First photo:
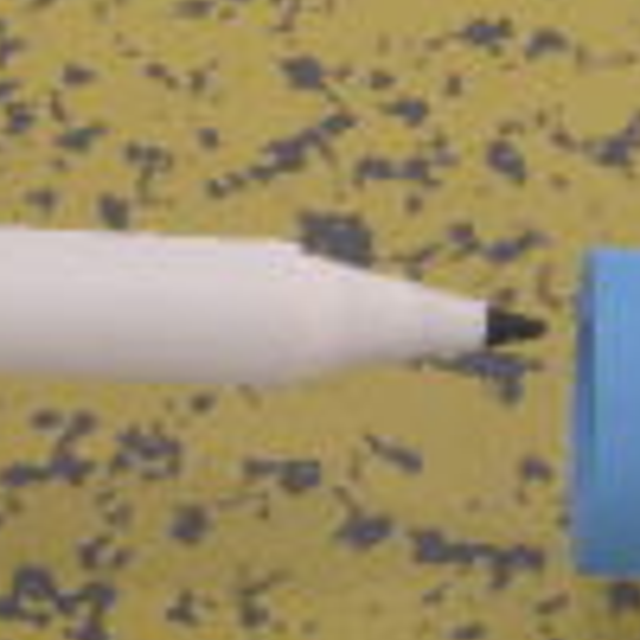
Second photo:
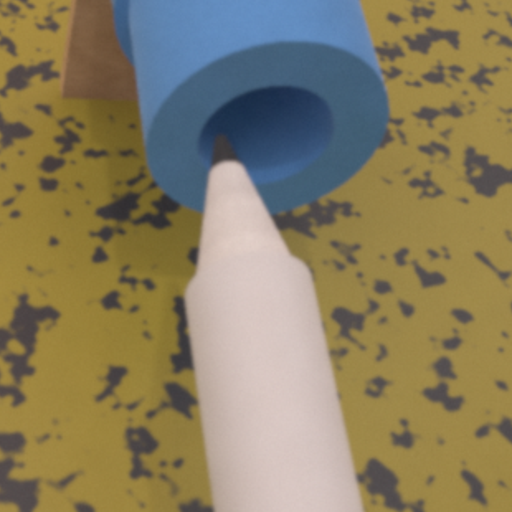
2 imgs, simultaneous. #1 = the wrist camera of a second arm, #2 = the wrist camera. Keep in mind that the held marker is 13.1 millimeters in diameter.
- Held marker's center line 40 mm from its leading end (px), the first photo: [99, 306]
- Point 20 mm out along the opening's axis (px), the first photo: [356, 398]
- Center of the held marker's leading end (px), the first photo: [547, 329]
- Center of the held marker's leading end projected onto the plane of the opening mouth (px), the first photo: [584, 331]
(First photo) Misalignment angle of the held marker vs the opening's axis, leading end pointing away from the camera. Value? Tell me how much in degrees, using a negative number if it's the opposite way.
0
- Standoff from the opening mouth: 3 mm
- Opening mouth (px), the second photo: [265, 137]
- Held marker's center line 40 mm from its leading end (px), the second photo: [273, 435]
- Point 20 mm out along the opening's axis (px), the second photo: [292, 267]
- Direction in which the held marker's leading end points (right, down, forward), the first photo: [1.00, 0.05, -0.02]
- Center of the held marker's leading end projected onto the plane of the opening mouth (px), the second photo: [216, 118]
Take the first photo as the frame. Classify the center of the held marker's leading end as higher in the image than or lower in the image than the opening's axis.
Higher
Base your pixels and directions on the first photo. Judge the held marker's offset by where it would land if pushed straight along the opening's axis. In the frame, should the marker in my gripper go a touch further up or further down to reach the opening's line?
down
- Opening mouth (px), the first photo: [582, 409]
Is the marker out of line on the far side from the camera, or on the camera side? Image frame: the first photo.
On the far side from the camera, 2 mm.
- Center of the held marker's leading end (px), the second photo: [220, 138]
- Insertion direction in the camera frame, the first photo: [1.00, 0.05, -0.02]
